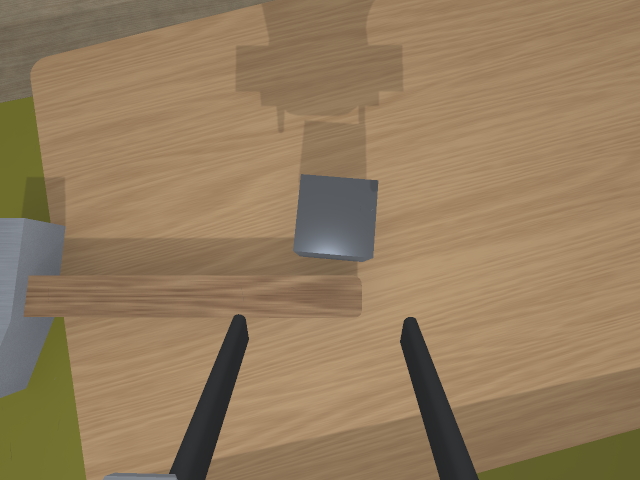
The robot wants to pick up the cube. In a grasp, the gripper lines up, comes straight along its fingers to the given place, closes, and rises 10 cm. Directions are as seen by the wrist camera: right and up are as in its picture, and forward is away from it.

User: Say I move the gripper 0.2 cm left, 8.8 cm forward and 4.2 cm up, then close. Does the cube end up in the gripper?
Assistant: No.

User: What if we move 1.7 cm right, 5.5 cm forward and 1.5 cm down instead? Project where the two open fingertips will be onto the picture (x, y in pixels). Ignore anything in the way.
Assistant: (301, 323) and (402, 325)

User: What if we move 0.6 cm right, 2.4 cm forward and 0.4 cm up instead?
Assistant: (274, 301) and (398, 302)
